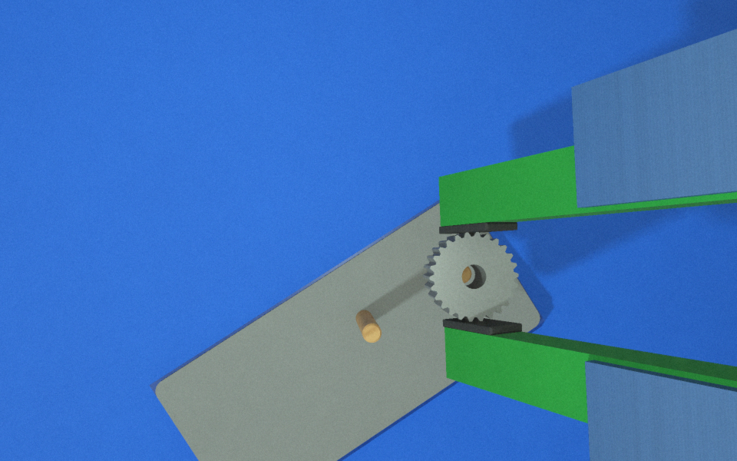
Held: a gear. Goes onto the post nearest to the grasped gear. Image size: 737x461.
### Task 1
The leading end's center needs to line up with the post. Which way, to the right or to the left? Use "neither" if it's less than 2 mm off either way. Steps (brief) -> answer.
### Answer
Leading end at (463, 274), post at (462, 274)
Gap along the axis ≈ 1.9 mm
Pushed straight on, it lands at (462, 274)
Its miss has a component of 0.4 px to the left
Scale that way ≈ 3.36 px/mm
Offset = 0.4 / 3.36 = 0.1 mm
Answer: neither

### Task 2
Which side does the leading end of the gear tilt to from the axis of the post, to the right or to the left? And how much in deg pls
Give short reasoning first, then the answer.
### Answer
Leading end at (463, 274)
10 mm back along its center line: (470, 276)
If it were straight, that would be at (473, 277)
The difference has a component of 2.3 px to the left
At about 3.6 px/mm, that's 2.3 / 3.6 = 0.6 mm
Its tail end leans asin(0.6 / 10) = 3° that way, so its leading end points to the right
Answer: 3° right
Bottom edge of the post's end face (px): (462, 281)
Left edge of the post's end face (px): (454, 274)
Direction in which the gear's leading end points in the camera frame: [-0.03, 0.05, 1.00]
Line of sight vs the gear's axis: 11°
